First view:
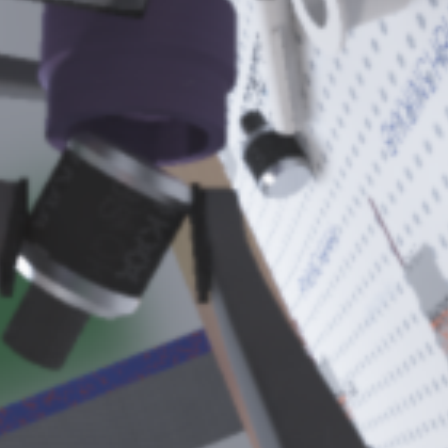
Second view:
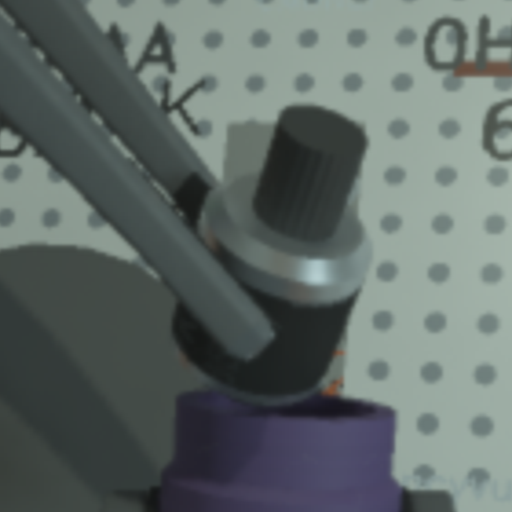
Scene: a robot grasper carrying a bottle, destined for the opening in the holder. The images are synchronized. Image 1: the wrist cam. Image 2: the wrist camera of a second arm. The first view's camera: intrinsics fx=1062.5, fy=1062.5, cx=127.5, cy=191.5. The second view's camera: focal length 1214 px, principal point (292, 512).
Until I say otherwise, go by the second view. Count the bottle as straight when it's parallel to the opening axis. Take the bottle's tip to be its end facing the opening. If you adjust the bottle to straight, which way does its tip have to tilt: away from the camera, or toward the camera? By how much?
Toward the camera, 32 degrees

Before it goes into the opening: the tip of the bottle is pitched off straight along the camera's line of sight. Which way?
Away from the lens

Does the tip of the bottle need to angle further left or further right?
Further right

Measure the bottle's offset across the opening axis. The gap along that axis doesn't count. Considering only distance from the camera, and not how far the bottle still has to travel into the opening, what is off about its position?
It is too far from the camera

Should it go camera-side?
Yes.

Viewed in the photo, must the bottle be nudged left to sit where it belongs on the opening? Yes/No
No

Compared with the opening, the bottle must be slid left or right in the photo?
Right
